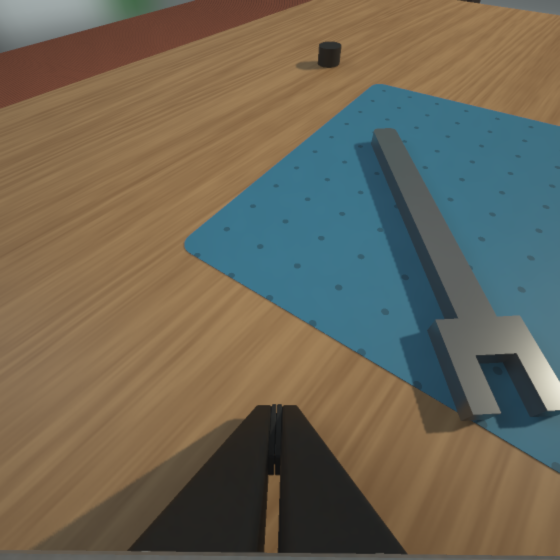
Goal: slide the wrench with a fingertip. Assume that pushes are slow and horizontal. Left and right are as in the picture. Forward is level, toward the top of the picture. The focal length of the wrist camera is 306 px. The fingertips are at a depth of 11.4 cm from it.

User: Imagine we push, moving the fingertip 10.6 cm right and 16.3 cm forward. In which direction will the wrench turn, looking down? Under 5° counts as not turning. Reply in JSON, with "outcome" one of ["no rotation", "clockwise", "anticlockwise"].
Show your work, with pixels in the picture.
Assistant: The push goes from (277, 411) to (432, 159).
In the picture, it goes mostly up.
The center of mass is at (431, 238).
The push's line passes left of the center of mass.
Pushing up, left of the center of mass, turns it clockwise.
Answer: {"outcome": "clockwise"}
